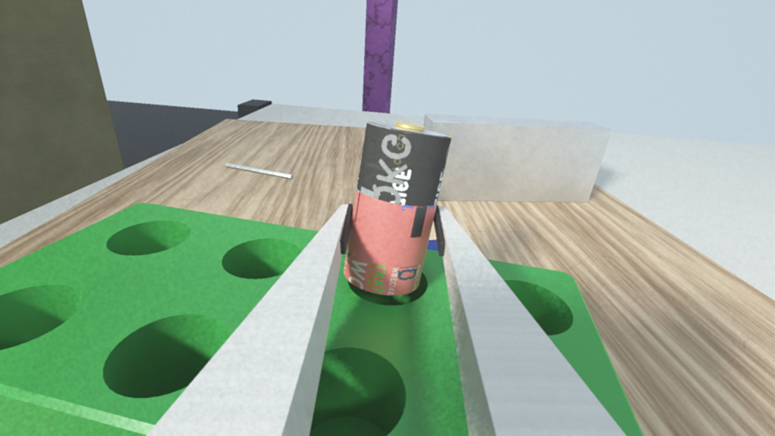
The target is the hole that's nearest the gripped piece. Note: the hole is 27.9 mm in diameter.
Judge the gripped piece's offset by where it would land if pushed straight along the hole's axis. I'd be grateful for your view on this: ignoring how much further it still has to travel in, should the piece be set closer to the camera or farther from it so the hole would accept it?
farther
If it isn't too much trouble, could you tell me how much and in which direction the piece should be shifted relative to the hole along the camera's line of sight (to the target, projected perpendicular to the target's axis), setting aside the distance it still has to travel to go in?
1.9 mm away from the camera
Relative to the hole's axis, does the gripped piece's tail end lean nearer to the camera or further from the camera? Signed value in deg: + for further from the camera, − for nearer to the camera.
9.0
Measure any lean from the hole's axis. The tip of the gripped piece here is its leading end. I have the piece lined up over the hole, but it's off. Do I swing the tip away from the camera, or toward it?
Away from the camera.
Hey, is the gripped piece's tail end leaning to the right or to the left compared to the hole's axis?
Right
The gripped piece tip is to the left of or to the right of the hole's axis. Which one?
Left
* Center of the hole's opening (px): (387, 279)
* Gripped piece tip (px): (381, 276)
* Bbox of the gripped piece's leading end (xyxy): [343, 260, 418, 296]
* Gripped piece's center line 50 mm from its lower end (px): (409, 128)
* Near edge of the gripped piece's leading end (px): (380, 295)
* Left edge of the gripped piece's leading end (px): (343, 270)
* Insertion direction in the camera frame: [-0.07, 0.90, 0.43]
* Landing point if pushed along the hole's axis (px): (380, 282)
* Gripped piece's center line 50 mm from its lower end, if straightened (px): (392, 130)
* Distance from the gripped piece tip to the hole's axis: 3.0 mm
